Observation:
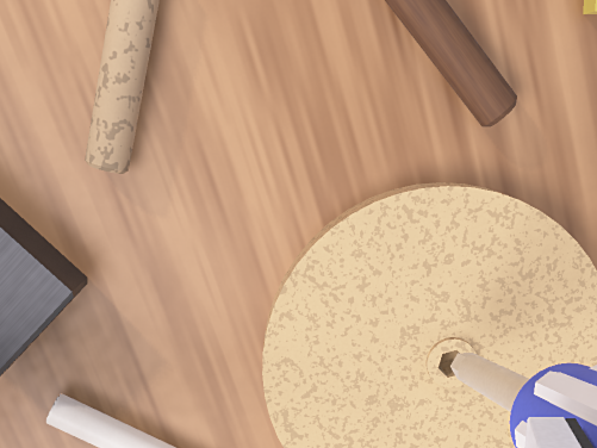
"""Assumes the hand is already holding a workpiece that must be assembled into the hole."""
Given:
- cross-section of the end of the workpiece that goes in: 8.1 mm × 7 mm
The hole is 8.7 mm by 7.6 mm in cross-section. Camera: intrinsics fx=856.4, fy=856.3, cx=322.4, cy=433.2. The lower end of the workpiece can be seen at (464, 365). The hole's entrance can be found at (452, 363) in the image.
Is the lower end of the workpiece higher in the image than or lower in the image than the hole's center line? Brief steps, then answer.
Tip at (464, 365), hole at (452, 363)
Gap along the axis ≈ 20.0 mm
Pushed straight in, it lands at (450, 345)
Its miss has a component of 18.0 px toward the top of the picture
Scale that way ≈ 3.31 px/mm
Offset = 18.0 / 3.31 = 5.4 mm
Answer: Higher
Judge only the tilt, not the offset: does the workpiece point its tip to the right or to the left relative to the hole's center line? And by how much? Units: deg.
1° left
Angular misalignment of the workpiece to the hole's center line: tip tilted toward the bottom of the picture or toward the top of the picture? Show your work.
Tip at (464, 365)
50 mm back along its center line: (519, 395)
If it were straight, that would be at (511, 432)
The difference has a component of 36.4 px toward the top of the picture
At about 4.43 px/mm, that's 36.4 / 4.43 = 8.2 mm
Its tail end leans asin(8.2 / 50) = 9° that way, so its tip points toward the bottom of the picture
Answer: Down
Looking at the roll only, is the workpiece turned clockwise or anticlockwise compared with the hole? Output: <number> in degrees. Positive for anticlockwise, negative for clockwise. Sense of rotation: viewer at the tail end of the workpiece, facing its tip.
-15
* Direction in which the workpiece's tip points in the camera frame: [-0.07, -0.20, 0.98]
